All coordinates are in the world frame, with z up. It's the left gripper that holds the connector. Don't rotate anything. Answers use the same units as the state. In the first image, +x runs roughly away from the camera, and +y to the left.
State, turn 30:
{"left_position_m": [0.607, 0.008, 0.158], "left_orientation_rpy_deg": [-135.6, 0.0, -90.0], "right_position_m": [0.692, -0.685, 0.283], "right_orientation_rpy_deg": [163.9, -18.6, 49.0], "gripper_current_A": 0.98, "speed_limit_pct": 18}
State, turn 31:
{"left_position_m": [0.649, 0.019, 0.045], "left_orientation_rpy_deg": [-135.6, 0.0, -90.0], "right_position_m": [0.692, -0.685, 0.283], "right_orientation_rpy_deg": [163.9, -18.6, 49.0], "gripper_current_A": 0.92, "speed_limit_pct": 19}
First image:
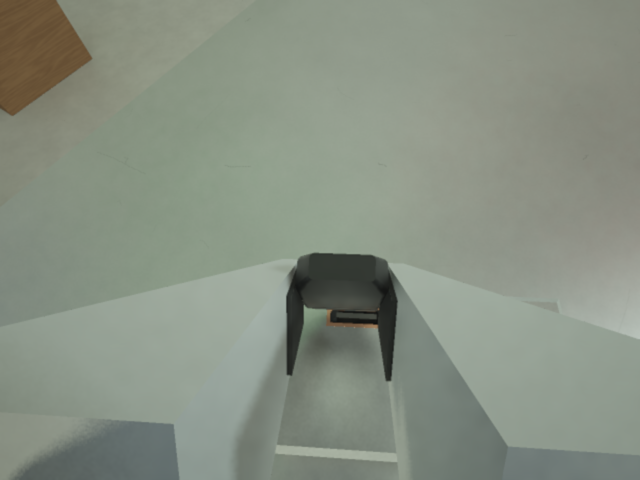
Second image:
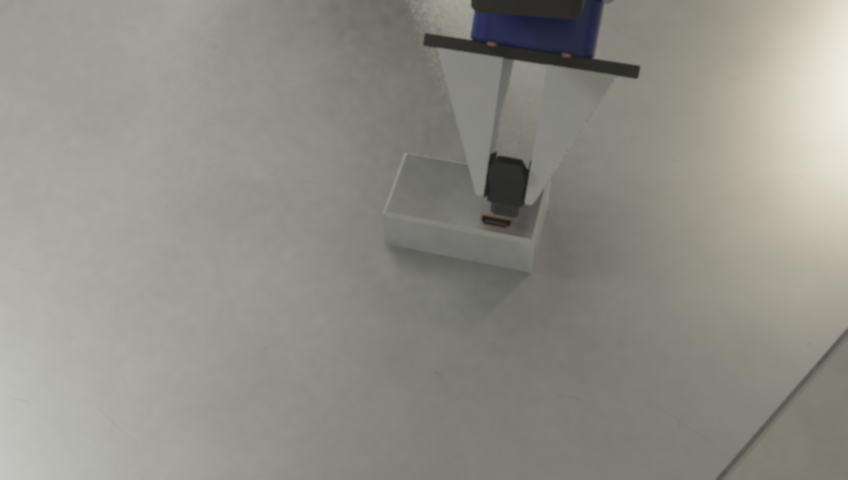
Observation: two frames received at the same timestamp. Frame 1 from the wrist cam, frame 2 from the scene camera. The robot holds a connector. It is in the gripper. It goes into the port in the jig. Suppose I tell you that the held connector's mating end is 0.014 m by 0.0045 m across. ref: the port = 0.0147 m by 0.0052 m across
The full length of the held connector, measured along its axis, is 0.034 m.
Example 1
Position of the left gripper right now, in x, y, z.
[0.649, 0.019, 0.045]
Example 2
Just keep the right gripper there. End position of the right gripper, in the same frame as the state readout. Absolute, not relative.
[0.692, -0.685, 0.283]
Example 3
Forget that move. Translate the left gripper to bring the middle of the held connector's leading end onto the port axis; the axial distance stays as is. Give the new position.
[0.649, 0.015, 0.045]
